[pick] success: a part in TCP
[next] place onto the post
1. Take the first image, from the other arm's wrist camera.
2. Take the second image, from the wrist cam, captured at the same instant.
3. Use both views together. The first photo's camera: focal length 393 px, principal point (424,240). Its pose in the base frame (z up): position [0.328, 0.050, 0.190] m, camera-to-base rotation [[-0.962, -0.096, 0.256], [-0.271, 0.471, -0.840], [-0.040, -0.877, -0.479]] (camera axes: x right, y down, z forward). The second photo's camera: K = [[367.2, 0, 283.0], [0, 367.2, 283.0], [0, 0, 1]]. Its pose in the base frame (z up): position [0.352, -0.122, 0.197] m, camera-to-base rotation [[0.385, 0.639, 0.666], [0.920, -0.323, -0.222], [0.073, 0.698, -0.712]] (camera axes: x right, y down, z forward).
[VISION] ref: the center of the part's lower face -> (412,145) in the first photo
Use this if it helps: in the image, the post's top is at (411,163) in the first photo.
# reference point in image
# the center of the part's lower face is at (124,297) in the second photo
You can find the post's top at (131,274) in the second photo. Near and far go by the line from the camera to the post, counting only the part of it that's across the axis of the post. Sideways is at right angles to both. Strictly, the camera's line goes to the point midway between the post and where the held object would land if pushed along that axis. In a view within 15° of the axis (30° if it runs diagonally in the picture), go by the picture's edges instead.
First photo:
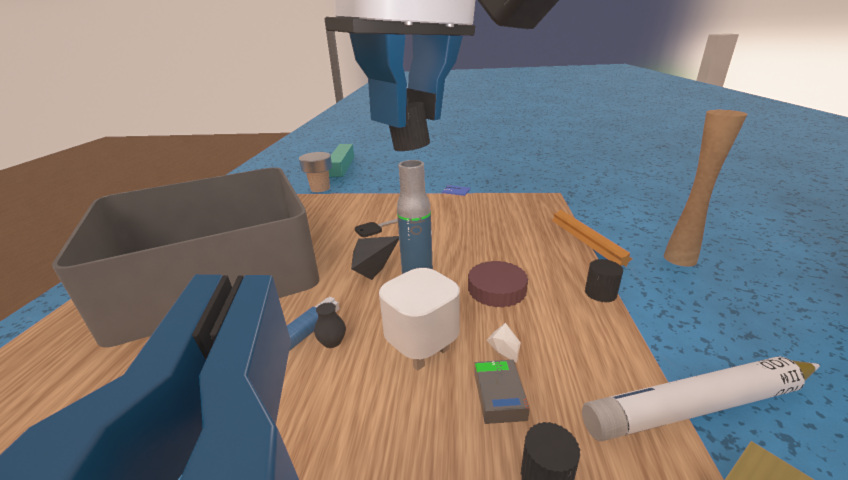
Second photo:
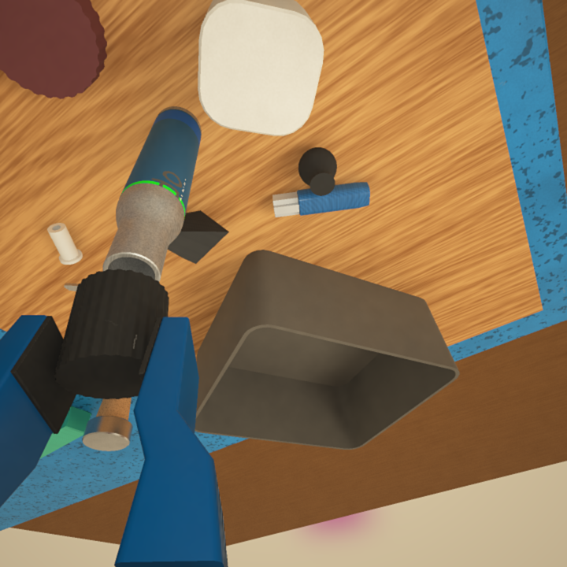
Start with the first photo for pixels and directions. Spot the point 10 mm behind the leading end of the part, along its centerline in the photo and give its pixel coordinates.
(409,130)
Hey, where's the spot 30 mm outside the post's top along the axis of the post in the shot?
(408,117)
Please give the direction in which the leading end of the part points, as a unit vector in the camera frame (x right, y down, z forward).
[0.18, 0.87, 0.46]
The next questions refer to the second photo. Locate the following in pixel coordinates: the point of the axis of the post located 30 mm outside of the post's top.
(105,355)
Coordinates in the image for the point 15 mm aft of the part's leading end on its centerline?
(117,344)
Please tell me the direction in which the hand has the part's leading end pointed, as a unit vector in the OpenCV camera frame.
[-0.14, -0.77, 0.62]
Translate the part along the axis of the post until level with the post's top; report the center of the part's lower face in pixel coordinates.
(134,266)
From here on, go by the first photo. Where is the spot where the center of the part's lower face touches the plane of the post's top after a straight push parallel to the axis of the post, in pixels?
(413,165)
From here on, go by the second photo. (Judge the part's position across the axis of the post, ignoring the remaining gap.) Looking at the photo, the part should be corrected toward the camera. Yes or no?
No
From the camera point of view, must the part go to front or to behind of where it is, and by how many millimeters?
To behind, 3.4 mm
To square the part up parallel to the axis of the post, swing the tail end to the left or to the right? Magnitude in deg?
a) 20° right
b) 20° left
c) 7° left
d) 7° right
c
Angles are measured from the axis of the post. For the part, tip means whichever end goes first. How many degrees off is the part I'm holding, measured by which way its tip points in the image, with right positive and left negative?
-7°
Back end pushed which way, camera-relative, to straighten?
Toward the camera.
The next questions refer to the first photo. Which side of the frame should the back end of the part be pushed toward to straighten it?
Right
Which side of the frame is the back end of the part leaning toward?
Left
